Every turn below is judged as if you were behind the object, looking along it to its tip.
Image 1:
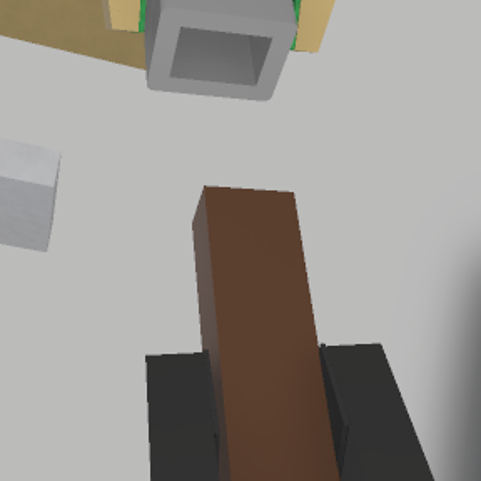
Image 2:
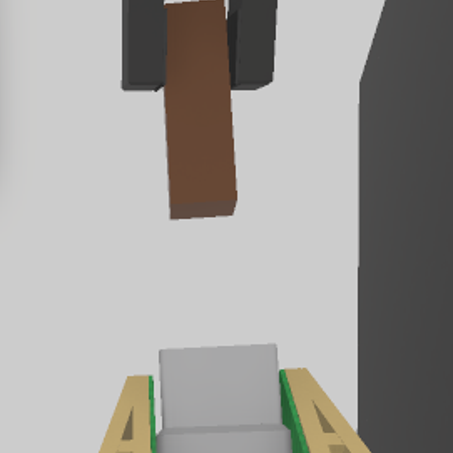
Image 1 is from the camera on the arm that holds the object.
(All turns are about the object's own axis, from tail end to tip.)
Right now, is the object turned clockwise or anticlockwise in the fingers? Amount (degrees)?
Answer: 9° clockwise
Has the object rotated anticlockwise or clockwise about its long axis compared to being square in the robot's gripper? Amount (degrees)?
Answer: 9° clockwise
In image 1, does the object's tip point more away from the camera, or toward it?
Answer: away
